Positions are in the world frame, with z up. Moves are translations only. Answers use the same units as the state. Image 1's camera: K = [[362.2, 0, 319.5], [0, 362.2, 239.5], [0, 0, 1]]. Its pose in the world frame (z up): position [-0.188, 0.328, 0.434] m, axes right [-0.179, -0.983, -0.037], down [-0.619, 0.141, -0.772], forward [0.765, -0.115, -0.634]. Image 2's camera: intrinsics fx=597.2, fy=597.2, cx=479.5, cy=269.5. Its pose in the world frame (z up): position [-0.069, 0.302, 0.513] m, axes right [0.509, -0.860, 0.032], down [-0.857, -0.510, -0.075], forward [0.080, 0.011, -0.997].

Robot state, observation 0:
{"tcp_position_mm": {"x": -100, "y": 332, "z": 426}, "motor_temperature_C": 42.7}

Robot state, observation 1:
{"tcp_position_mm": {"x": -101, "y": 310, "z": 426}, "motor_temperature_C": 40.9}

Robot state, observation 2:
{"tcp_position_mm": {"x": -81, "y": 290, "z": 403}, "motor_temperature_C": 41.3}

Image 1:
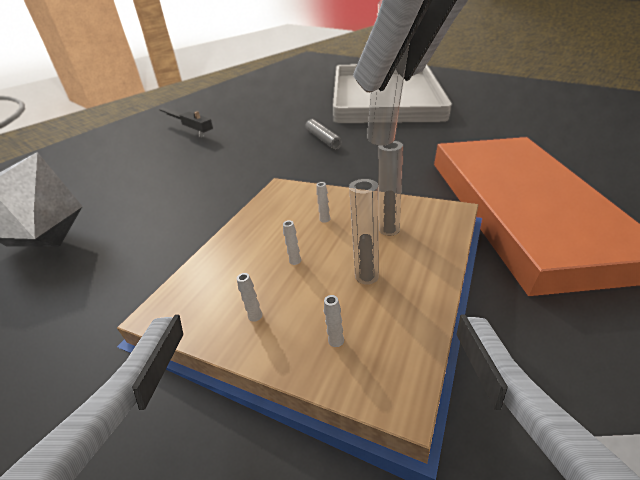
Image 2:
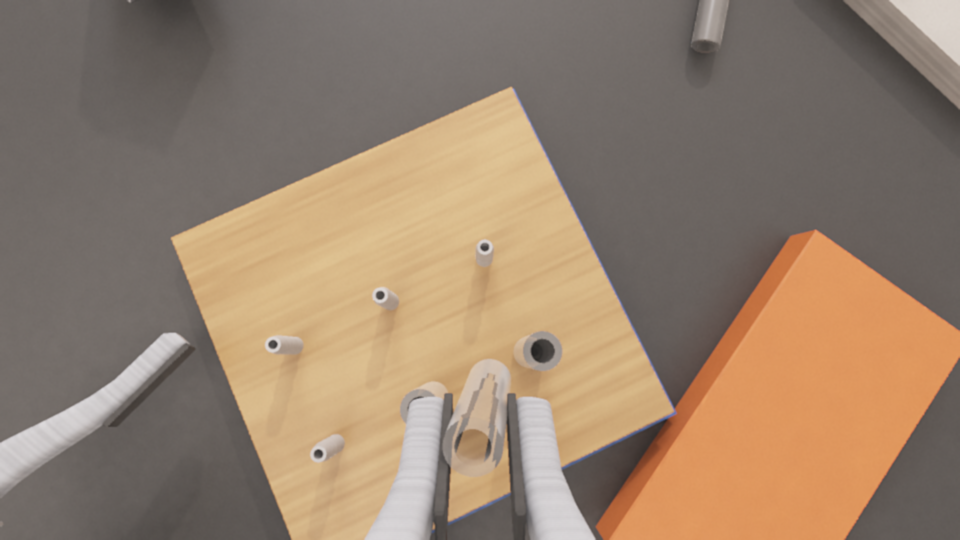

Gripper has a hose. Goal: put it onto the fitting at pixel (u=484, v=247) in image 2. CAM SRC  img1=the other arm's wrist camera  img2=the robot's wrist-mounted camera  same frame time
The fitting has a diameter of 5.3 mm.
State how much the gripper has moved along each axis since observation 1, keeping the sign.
{"x": 20, "y": -20, "z": -23}

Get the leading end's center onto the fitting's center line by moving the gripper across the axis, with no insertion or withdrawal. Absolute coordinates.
{"x": -52, "y": 308, "z": 401}
